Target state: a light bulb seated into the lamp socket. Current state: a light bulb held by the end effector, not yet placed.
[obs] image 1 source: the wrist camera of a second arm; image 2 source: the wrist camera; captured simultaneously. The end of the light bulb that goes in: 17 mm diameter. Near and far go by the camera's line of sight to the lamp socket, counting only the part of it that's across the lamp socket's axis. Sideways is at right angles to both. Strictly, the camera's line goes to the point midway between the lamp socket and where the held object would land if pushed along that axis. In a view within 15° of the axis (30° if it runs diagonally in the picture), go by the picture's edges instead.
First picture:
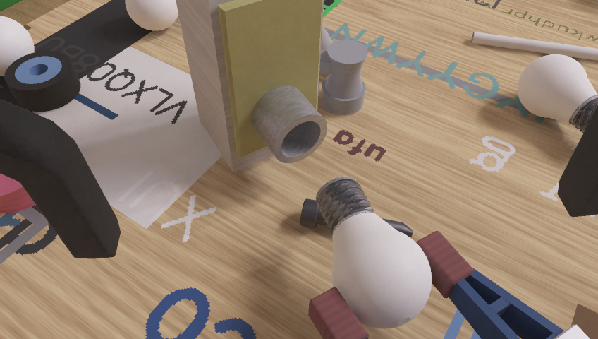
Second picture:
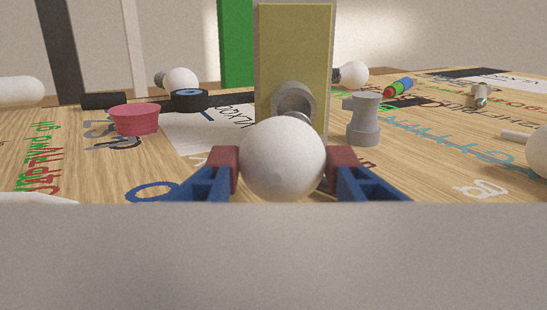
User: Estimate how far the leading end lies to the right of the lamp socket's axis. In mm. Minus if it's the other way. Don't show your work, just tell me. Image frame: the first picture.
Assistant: -2
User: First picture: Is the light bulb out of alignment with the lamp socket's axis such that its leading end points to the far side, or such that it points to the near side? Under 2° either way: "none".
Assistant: Far side
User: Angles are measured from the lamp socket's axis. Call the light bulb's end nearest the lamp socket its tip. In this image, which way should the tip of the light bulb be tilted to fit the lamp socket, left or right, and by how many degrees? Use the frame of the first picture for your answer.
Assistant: Left, 10 degrees
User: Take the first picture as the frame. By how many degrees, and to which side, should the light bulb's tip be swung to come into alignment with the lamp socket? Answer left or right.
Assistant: 10 degrees, left
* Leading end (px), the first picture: (336, 190)
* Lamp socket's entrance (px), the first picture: (301, 139)
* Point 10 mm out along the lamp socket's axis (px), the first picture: (314, 156)
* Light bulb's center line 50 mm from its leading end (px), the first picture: (401, 317)
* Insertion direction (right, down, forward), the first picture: [-0.51, -0.66, 0.55]
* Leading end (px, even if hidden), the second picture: (294, 128)
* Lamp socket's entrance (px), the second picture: (293, 111)
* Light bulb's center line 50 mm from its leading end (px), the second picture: (275, 177)
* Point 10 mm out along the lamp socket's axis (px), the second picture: (295, 116)
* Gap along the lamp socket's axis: 28 mm
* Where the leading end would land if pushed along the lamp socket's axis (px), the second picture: (290, 111)
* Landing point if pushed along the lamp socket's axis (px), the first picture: (297, 142)
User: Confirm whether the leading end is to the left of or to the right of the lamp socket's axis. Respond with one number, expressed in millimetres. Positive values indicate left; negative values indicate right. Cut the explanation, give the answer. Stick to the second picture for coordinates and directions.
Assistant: 2
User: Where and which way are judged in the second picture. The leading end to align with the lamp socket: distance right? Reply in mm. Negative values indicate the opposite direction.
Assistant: 2
